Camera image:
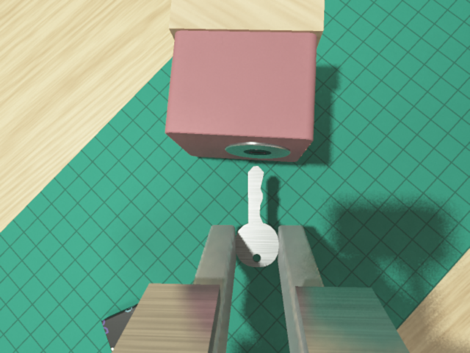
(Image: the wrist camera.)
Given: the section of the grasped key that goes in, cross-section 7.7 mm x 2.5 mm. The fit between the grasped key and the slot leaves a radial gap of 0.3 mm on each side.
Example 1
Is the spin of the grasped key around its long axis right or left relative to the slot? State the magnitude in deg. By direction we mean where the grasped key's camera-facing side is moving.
Can't tell exactly from this view: somewhere between 4.0° left and 27.0° right. A closer look or another angle would help.

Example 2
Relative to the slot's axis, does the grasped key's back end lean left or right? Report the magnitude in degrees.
right, 4.1°

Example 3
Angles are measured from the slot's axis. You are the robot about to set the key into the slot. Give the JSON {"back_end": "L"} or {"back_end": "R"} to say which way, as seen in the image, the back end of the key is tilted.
{"back_end": "R"}

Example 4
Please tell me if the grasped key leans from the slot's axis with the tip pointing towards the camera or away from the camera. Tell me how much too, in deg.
away, 0.3°

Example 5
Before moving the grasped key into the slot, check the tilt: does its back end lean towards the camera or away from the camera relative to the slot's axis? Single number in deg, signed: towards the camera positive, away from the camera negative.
+0.3

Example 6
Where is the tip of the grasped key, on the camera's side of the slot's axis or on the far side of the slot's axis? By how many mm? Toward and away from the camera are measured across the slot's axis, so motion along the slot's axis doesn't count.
Hard to tell from this view: probably between 1 mm to the far side and 12 mm to the far side. A closer look or another angle would help.
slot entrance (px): [257, 152]
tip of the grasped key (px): [255, 166]
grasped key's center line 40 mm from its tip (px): [256, 249]
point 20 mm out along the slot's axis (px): [254, 193]
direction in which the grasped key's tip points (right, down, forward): [0.00, -0.99, 0.13]
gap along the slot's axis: 7 mm
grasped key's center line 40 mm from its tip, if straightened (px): [250, 248]
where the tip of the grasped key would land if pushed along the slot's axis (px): [256, 153]
